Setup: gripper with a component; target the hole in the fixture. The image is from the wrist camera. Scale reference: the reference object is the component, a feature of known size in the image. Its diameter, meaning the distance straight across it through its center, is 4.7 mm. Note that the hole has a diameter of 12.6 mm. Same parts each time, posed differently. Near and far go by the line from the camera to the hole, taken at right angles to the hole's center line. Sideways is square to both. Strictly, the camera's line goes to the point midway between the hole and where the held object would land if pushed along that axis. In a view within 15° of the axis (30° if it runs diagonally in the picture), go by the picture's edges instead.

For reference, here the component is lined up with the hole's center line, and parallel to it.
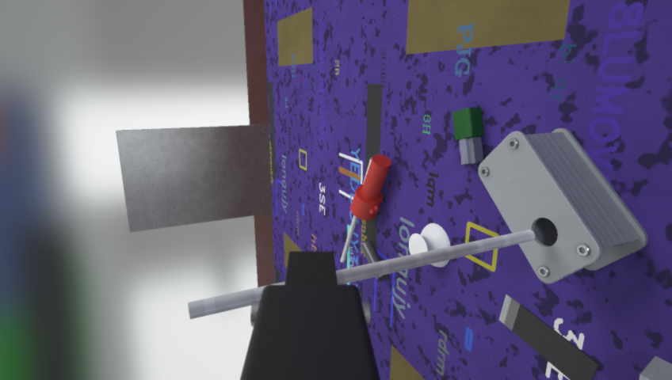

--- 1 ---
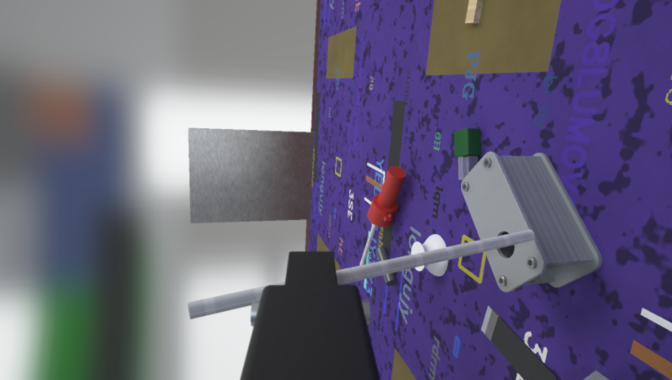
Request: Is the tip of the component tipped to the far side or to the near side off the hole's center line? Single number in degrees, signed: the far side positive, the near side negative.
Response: 7
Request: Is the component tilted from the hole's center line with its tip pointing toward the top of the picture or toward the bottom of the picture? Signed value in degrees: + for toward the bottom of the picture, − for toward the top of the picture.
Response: -7
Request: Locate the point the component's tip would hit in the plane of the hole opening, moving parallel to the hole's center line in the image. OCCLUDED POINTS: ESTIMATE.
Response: [537, 234]
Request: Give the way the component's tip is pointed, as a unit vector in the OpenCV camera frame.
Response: [0.90, -0.11, 0.42]
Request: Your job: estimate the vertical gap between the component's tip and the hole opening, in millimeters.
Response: 4 mm

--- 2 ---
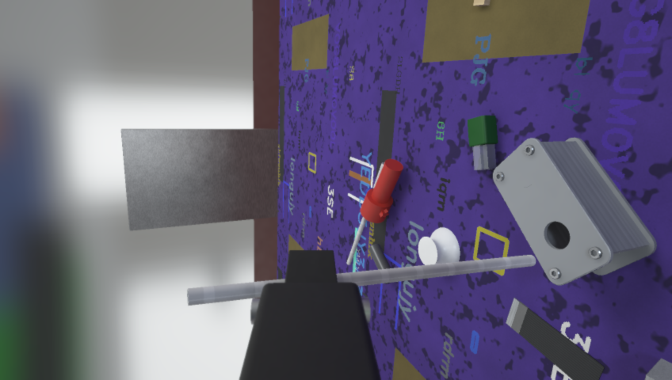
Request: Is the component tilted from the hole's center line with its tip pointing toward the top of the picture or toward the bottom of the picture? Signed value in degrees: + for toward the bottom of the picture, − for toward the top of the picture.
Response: 3
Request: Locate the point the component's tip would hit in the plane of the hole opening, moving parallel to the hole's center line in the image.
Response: [562, 254]
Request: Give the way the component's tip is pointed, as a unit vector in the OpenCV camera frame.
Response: [0.91, 0.00, 0.42]
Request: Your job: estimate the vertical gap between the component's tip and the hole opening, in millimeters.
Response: 20 mm

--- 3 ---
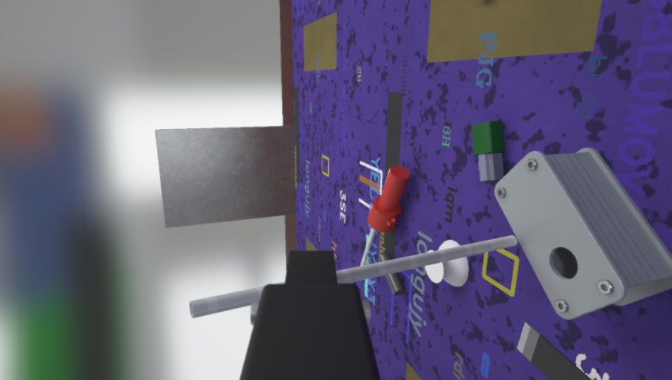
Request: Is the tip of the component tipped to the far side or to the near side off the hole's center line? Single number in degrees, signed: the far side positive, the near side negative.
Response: 10
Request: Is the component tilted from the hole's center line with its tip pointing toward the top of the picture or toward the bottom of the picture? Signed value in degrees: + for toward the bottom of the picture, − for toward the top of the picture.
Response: -2
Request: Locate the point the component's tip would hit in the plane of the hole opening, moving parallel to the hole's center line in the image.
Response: [517, 239]
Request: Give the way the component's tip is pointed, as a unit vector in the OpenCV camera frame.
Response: [0.86, -0.07, 0.50]
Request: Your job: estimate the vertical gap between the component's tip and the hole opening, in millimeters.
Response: 3 mm

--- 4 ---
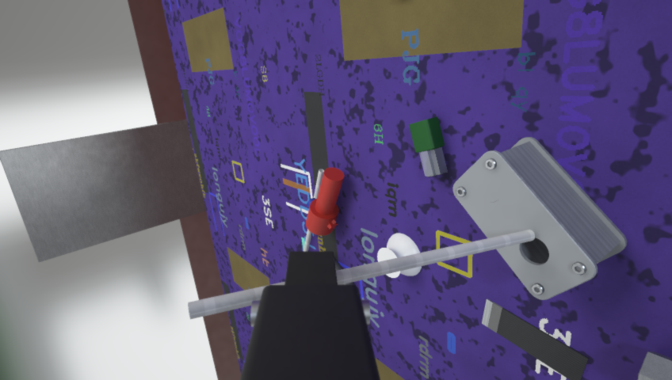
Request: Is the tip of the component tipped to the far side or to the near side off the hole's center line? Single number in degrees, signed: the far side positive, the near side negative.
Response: -3
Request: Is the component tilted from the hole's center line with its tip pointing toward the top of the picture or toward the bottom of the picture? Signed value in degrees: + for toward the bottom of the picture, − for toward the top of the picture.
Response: 14
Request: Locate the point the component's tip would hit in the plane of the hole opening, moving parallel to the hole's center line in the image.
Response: [531, 234]
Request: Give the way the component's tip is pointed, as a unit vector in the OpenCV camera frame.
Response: [0.90, -0.11, 0.42]
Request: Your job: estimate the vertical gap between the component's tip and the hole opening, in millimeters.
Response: 1 mm

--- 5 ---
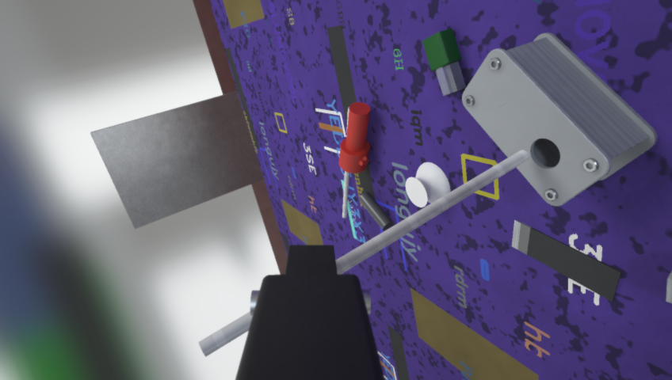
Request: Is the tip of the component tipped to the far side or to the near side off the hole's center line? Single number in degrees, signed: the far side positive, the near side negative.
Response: -4
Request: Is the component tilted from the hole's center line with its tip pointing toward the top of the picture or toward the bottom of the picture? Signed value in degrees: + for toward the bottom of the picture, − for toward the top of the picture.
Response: -3
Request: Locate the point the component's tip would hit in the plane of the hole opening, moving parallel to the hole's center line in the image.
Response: [532, 151]
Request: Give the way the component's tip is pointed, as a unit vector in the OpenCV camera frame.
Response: [0.83, -0.44, 0.33]
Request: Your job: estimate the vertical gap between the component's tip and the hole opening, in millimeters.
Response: 5 mm

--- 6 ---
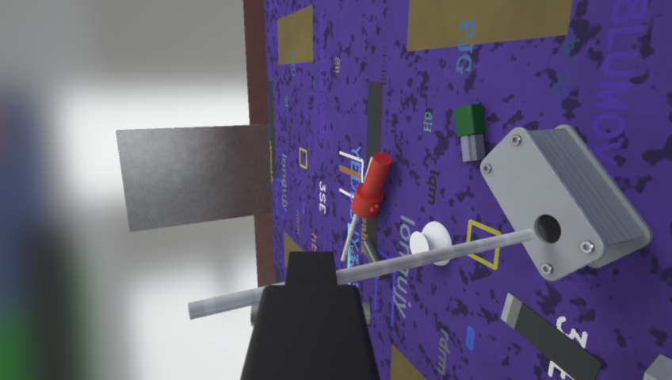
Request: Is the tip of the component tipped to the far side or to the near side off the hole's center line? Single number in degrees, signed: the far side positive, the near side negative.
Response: 0
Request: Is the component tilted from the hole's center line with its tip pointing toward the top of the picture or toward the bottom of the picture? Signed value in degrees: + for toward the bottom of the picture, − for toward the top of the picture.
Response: 0
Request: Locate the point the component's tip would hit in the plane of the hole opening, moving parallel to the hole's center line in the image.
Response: [543, 231]
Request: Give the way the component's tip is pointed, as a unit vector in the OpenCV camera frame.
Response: [0.90, -0.11, 0.42]
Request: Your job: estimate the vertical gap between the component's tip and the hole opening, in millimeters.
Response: 8 mm
